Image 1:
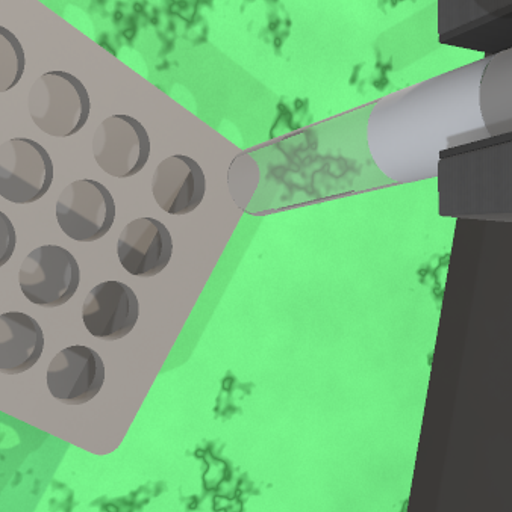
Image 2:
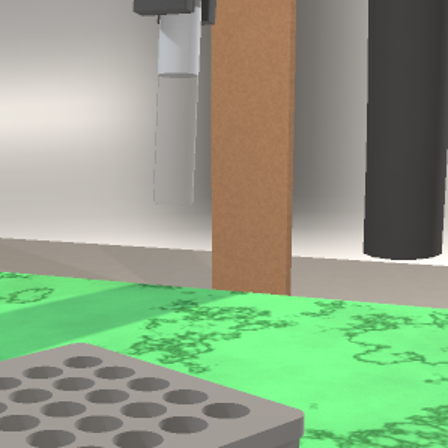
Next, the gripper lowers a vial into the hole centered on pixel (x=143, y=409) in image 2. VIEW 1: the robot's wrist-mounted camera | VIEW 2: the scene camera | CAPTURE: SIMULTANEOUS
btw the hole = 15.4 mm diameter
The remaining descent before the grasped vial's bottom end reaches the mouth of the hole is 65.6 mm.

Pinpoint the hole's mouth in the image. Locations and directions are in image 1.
(86, 210)

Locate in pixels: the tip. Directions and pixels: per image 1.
(254, 182)

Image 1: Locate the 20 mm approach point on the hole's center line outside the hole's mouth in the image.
(115, 213)

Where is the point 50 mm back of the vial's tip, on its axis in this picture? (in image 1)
(465, 118)

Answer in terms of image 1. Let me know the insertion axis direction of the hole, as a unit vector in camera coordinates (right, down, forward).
[-0.43, -0.13, 0.89]

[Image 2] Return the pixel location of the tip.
(172, 204)

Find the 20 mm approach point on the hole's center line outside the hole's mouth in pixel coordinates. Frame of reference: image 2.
(142, 350)

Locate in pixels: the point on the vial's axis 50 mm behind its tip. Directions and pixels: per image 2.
(179, 37)

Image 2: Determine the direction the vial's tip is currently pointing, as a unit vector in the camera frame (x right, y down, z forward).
[-0.03, 0.99, 0.13]

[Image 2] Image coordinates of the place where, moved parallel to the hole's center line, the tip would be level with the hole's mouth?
(175, 405)

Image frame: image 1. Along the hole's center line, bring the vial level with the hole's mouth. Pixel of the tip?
(118, 183)

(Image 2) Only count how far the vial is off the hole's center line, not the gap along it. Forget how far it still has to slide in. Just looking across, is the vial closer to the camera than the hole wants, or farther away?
farther away

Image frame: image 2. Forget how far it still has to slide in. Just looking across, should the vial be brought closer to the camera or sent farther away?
closer

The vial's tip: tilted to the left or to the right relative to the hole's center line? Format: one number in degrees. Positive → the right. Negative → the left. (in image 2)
-3

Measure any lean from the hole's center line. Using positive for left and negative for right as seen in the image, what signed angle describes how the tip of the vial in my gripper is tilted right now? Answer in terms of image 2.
3°

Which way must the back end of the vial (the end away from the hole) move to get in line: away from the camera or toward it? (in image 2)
Toward it

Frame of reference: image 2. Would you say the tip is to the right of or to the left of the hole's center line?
right

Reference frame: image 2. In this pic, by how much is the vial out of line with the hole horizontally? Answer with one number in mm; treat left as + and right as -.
-10.3 mm

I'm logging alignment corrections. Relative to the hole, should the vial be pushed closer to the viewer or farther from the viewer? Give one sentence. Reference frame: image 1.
It should be pushed closer to the viewer.

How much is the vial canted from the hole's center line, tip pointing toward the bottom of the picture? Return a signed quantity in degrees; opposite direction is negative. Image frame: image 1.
+9

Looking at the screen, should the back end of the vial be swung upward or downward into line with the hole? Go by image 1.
downward
